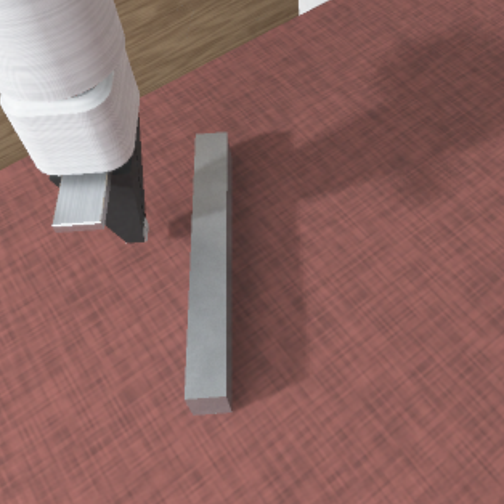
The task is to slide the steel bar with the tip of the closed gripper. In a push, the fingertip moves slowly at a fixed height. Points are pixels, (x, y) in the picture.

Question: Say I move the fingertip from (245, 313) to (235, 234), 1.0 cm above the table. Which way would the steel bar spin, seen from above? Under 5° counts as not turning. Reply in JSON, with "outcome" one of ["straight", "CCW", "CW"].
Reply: {"outcome": "straight"}
